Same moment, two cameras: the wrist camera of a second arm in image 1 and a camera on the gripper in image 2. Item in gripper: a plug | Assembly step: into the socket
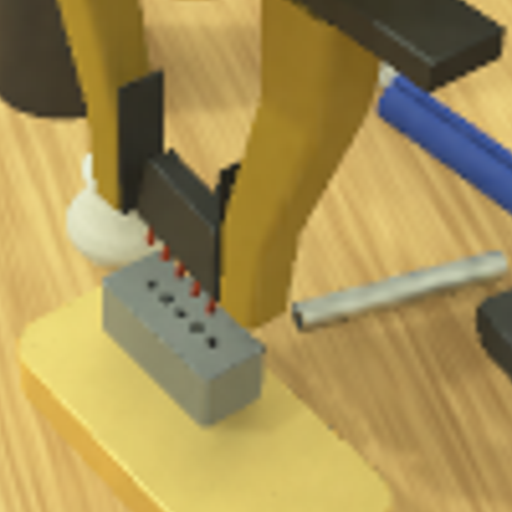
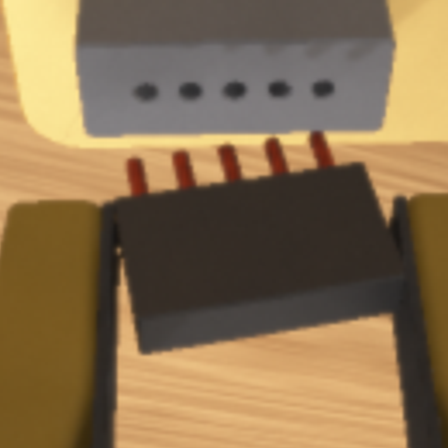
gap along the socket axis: 9.2 mm
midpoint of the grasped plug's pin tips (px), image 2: [226, 149]
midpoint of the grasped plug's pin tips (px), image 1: [180, 275]

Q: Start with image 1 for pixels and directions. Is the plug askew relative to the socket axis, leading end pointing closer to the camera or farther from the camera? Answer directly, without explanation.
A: farther

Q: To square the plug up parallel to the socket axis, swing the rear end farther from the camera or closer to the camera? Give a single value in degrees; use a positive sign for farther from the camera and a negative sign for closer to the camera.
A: 5.0

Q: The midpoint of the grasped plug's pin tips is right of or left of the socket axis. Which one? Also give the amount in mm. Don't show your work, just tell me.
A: left, 0.5 mm
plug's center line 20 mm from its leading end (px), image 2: [266, 291]
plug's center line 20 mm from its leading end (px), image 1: [198, 208]
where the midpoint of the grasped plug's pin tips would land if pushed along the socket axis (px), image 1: [179, 307]
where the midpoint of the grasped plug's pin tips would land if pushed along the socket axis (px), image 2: [223, 89]

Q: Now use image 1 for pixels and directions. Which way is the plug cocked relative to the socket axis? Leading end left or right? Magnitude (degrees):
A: left, 9.3°

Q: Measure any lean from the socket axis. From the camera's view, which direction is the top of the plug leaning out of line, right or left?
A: Right

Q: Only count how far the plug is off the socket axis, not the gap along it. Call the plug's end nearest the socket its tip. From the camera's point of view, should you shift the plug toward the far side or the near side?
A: The near side

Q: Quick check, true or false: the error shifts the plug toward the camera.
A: False
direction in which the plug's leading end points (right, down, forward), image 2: [-0.17, -0.73, 0.67]
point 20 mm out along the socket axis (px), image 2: [242, 231]

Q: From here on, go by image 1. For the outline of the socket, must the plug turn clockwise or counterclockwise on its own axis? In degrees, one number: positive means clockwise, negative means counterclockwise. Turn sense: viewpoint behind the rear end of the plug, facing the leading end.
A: 0.0
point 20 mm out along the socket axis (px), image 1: [183, 240]
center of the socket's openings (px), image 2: [235, 91]
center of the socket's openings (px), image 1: [181, 312]

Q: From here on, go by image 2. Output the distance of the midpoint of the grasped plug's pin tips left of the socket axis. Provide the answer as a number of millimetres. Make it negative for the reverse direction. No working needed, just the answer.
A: 1.3

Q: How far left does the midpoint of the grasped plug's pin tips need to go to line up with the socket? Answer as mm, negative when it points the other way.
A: -1.3
